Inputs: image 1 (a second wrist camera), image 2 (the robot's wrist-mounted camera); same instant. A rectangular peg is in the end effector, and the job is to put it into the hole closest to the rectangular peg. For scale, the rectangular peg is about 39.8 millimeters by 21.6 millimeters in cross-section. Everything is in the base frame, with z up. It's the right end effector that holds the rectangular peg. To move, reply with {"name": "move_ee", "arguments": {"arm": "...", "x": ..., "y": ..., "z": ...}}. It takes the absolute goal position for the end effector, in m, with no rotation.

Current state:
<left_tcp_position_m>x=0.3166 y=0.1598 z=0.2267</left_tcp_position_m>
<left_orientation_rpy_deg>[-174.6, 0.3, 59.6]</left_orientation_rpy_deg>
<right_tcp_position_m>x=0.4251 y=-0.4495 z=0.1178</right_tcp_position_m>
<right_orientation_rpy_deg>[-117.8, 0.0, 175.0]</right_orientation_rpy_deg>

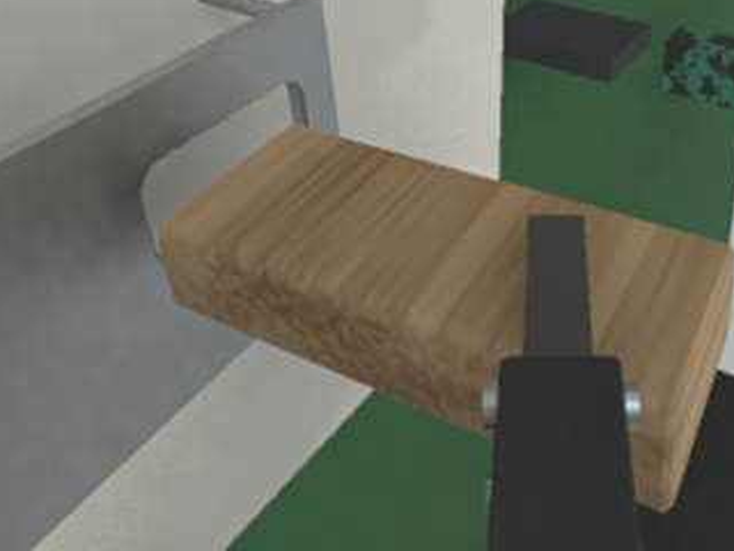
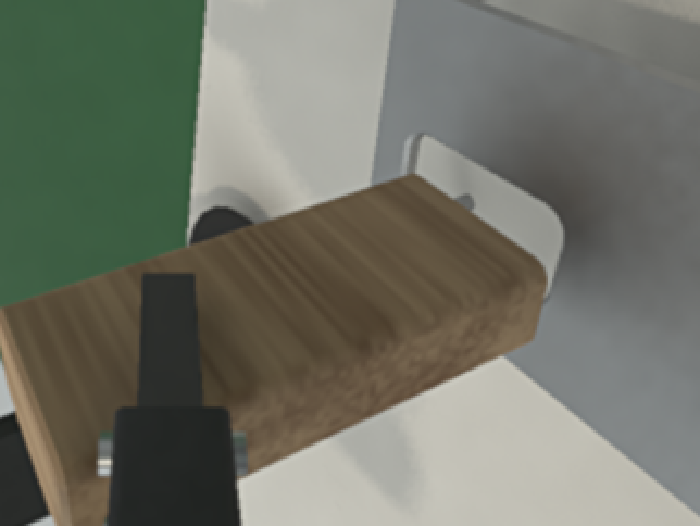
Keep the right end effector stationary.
{"name": "move_ee", "arguments": {"arm": "right", "x": 0.4251, "y": -0.4495, "z": 0.1178}}
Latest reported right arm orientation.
[-117.8, 0.0, 175.0]
